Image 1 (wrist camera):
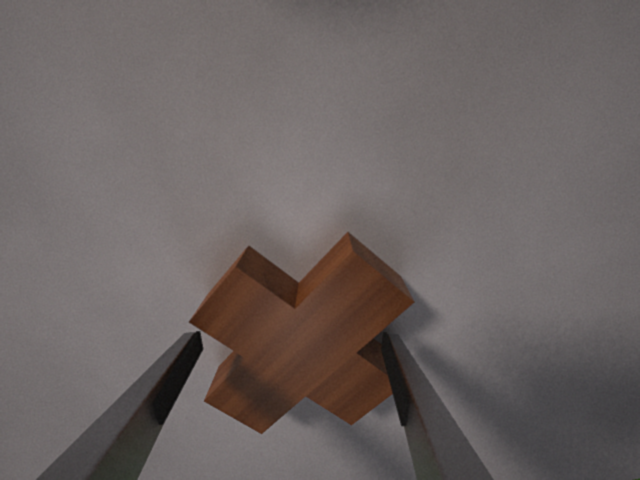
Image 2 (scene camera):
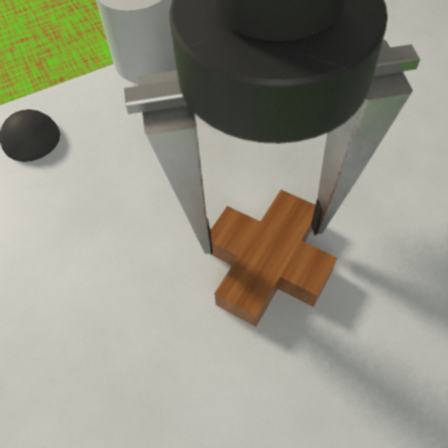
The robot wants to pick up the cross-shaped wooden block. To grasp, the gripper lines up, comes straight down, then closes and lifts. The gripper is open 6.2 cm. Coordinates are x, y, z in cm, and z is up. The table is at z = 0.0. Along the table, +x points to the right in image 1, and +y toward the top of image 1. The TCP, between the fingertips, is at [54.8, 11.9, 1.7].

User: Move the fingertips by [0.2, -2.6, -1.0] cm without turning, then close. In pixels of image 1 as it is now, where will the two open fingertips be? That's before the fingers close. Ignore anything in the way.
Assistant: [224, 374] and [376, 375]

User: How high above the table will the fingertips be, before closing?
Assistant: 0.8 cm

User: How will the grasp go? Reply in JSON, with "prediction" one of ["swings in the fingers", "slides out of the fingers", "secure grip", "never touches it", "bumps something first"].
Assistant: {"prediction": "bumps something first"}
